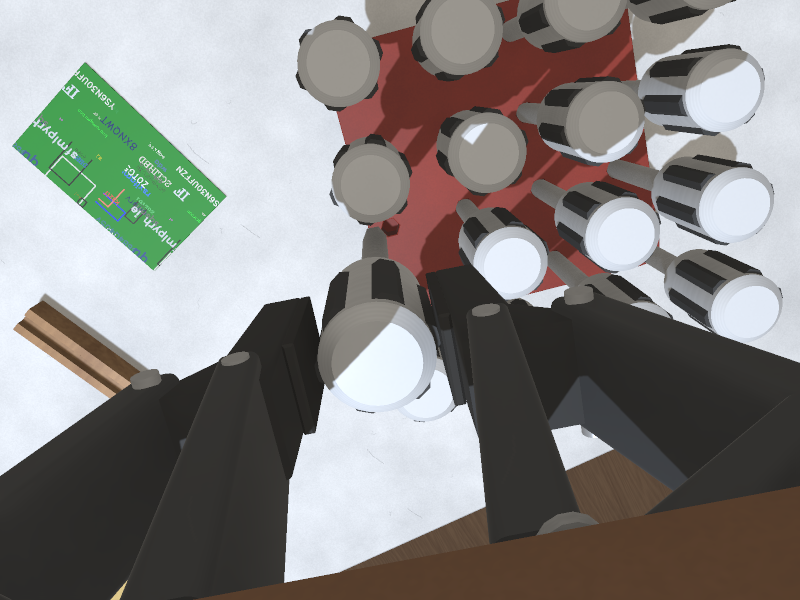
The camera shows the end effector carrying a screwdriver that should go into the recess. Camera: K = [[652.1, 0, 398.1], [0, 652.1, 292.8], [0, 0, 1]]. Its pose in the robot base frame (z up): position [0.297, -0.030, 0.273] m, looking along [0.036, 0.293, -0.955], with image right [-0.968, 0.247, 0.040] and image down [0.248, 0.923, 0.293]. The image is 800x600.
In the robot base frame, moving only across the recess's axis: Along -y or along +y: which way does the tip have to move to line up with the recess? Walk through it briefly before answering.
Move right ≈ 7.9 mm, along [-0.97, 0.25, 0.00]
Move toward the bottom of the picture ≈ 10.3 mm, along [0.25, 0.97, 0.00]
y: 7.9 × 0.25 + 10.3 × 0.97 = 12.0 mm
Answer: +y

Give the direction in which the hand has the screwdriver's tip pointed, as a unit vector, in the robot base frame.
[0.00, 0.00, -1.00]

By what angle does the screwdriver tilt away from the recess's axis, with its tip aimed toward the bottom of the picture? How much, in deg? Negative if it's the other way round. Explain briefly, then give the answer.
Tip at [374, 237]
50 mm back along its center line: [375, 271]
If it were straight, that would be at [375, 271]
The difference has a component of 0.0 px toward the top of the picture
At about 3.19 px/mm, that's 0.0 / 3.19 = 0.0 mm
Its back end leans asin(0.0 / 50) = 0° that way
Answer: 0

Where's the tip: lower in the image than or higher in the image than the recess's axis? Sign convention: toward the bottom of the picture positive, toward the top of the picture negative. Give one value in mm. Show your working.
Tip at [374, 237], recess at [390, 227]
Gap along the axis ≈ 69.6 mm
Pushed straight in, it lands at [374, 206]
Its miss has a component of 21.2 px toward the top of the picture
Scale that way ≈ 2.06 px/mm
Offset = 21.2 / 2.06 = 10.3 mm
Answer: -10.3

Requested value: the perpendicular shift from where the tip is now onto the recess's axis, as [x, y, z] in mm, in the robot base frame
[-5.1, 11.9, 0.0]

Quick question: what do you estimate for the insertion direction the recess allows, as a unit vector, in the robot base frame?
[0.00, 0.00, -1.00]

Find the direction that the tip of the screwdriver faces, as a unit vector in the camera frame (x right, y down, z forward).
[-0.04, -0.29, 0.96]

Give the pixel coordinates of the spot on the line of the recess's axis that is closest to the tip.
[395, 263]
